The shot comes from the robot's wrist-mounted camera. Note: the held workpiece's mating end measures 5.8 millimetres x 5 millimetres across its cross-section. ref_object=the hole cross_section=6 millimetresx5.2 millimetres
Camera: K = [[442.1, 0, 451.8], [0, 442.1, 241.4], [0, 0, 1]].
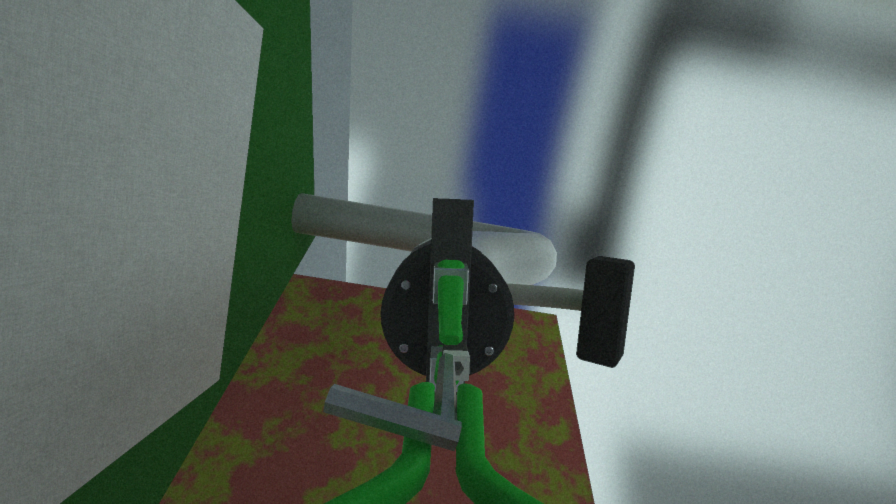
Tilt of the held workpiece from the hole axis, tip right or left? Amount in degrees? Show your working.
Tip at (447, 360)
50 mm back along its center line: (445, 402)
If it were straight, that would be at (451, 418)
The difference has a component of 4.1 px left
At about 4.07 px/mm, that's 4.1 / 4.07 = 1.0 mm
Its rear end leans asin(1.0 / 50) = 1° that way, so its tip points right
Answer: 1° right

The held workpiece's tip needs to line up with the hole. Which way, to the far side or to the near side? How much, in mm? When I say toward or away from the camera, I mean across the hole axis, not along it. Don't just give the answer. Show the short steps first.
Tip at (447, 360), hole at (456, 368)
Gap along the axis ≈ 3.8 mm
Pushed straight in, it lands at (446, 357)
Its miss has a component of 11.8 px to the near side
Scale that way ≈ 2.7 px/mm
Offset = 11.8 / 2.7 = 4.4 mm
Answer: 4.4 mm to the far side

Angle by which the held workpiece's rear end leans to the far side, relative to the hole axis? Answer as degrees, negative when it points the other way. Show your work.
If it were straight, the held workpiece would be seen about 16° from end-on
It's seen about 12° from end-on
Its rear end leans 16 - 12 = 4° to the near side, so its tip points to the far side
Answer: -4

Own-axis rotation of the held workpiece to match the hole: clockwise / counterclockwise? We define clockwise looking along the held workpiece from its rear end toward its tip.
counterclockwise

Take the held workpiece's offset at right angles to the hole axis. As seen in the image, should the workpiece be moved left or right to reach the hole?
Right

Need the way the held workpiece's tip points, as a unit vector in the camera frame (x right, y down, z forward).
[0.00, 0.06, 1.00]

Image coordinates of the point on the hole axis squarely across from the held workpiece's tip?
(456, 371)
